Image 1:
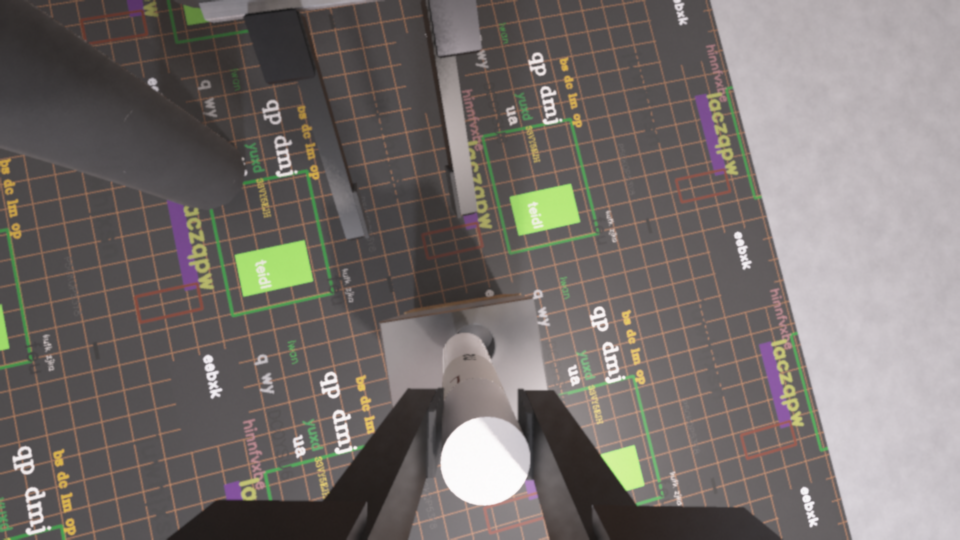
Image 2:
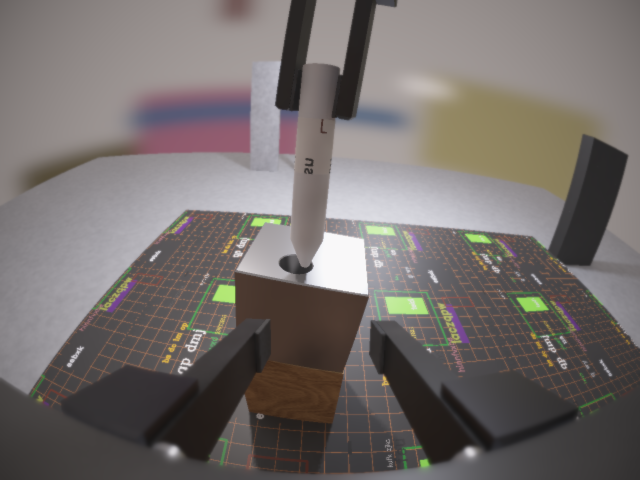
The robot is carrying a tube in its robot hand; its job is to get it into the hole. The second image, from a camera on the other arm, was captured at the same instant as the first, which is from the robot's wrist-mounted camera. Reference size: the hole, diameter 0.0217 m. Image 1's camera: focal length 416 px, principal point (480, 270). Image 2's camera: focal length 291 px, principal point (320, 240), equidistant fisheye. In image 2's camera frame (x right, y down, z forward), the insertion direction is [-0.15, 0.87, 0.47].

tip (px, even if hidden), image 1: (462, 345)
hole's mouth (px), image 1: (474, 345)
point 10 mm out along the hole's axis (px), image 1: (473, 348)
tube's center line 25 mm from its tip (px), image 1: (465, 357)
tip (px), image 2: (304, 265)
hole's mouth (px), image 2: (296, 263)
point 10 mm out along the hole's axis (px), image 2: (297, 250)
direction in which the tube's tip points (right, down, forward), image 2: [-0.09, 0.92, 0.38]
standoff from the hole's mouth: 0.5 mm
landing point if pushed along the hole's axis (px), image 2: (304, 266)
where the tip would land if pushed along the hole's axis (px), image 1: (462, 345)

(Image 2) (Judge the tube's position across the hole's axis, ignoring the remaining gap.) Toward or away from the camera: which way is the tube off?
Toward the camera

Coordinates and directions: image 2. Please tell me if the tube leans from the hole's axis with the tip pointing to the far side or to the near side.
near side

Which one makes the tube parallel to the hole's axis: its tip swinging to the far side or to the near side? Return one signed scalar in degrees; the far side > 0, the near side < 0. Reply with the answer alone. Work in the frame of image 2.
+6

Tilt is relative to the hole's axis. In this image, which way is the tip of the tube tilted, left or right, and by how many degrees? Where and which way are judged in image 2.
Right, 4 degrees

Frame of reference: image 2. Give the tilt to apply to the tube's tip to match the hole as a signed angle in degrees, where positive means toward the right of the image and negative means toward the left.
-4°

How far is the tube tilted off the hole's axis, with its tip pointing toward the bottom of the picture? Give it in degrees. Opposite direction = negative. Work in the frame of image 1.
-5
